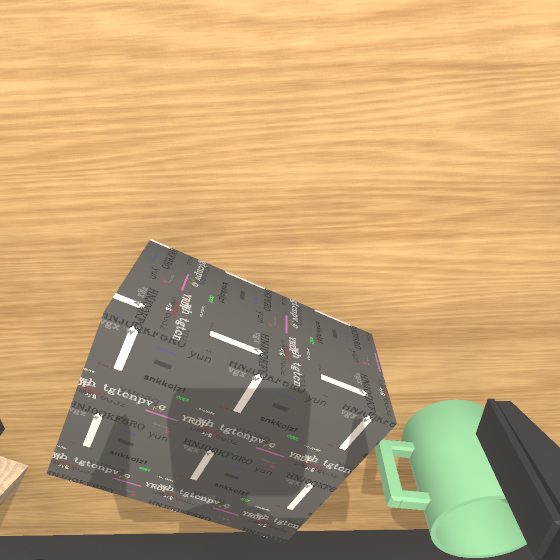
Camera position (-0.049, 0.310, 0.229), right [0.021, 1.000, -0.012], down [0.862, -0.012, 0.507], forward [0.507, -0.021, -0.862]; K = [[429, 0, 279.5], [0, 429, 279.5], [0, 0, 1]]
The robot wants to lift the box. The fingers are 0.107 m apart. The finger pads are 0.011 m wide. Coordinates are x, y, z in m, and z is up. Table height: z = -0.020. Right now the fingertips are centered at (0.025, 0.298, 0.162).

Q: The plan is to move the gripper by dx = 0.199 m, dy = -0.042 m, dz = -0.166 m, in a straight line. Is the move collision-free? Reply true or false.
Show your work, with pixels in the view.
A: Path of the gripper's tip: (238, 413) to (222, 427)
Height above the table: 0.182 m to 0.016 m
After 0.160 m, a finger hits the box at (320, 420).
Answer: false

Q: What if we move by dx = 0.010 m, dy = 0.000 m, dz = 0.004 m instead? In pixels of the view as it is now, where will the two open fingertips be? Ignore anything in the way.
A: (3, 456) and (477, 461)
